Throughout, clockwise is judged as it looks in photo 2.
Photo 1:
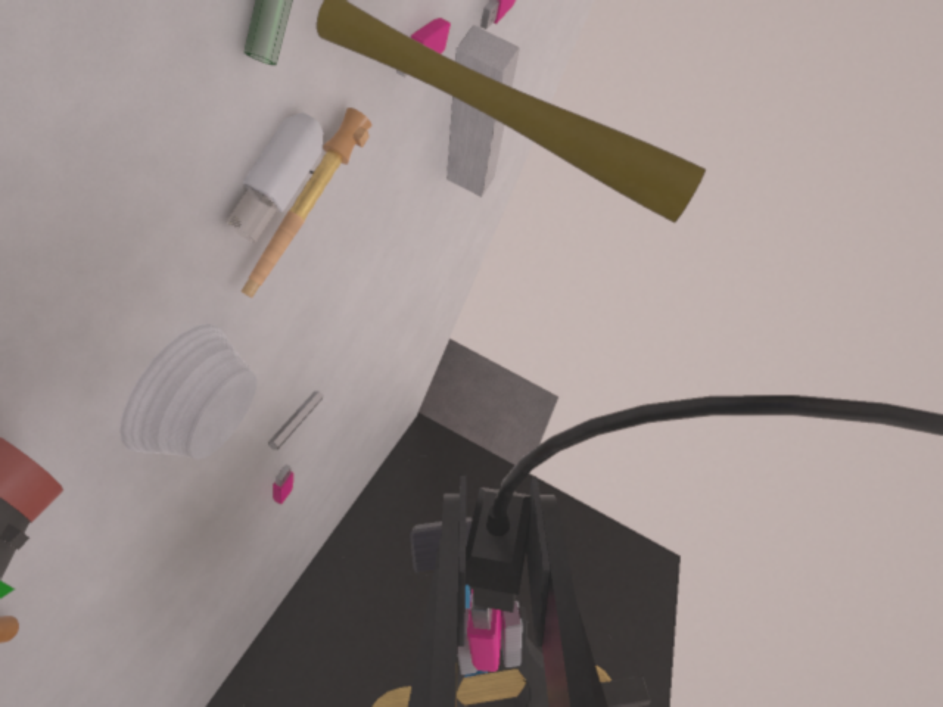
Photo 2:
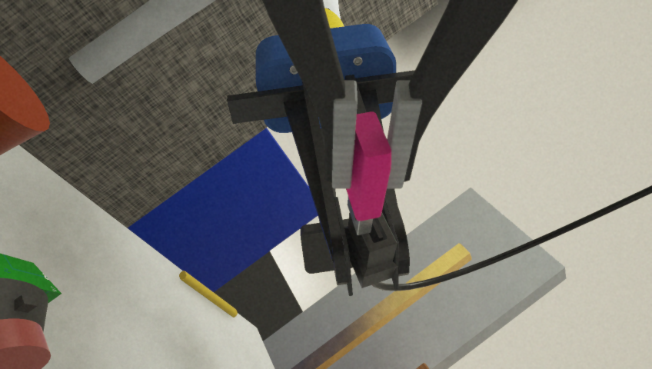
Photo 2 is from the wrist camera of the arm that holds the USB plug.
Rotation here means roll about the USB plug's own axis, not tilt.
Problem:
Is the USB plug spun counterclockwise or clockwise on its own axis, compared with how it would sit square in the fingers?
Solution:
Counterclockwise
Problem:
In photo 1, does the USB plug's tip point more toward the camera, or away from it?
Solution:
Toward
